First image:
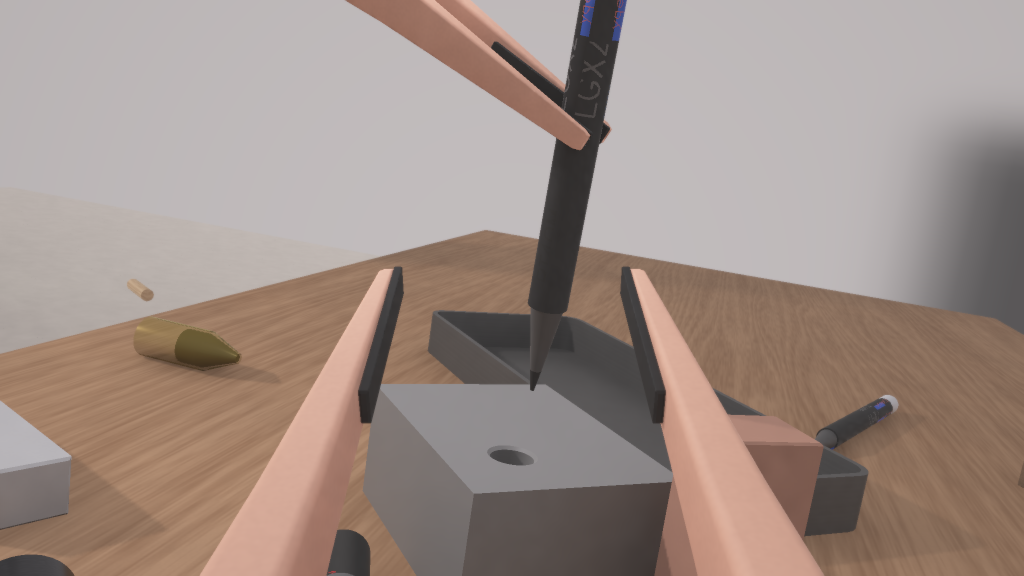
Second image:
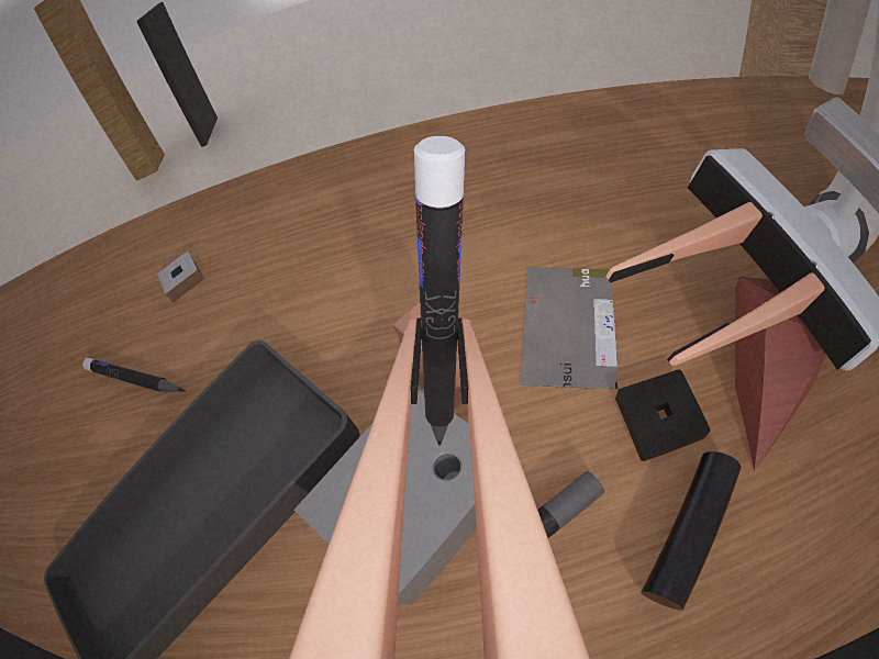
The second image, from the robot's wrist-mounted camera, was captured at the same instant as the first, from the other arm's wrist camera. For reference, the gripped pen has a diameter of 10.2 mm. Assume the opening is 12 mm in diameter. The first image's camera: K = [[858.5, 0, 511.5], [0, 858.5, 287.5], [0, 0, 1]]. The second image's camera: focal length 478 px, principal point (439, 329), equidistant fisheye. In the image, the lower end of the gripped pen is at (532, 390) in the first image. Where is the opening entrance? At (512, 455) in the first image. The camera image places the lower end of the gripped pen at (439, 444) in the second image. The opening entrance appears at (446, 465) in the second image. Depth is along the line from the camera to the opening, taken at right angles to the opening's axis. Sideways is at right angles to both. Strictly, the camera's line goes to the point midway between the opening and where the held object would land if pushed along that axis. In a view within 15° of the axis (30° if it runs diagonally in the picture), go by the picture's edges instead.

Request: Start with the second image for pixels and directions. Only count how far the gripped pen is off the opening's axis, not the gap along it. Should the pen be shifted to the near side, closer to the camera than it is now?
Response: Yes
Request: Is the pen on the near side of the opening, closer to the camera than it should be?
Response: No
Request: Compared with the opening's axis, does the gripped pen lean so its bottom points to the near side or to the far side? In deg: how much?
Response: Near side, 1 deg
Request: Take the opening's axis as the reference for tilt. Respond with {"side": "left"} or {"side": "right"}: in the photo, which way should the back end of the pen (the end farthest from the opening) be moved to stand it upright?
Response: {"side": "left"}
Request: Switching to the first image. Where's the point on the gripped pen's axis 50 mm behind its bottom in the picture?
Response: (565, 208)
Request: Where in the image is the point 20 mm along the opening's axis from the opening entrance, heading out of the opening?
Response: (523, 383)
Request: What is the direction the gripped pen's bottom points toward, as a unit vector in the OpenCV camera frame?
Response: [-0.15, 0.92, 0.35]
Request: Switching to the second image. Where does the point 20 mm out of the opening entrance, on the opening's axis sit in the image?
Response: (439, 449)
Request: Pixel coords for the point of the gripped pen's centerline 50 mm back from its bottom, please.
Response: (439, 373)
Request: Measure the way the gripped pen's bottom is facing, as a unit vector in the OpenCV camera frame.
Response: [0.00, 0.65, 0.76]
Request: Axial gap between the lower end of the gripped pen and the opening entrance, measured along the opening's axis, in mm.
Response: 19.0 mm
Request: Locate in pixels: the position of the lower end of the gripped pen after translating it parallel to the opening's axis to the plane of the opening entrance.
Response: (446, 459)
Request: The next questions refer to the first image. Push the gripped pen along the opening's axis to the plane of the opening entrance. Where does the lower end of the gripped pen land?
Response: (521, 457)
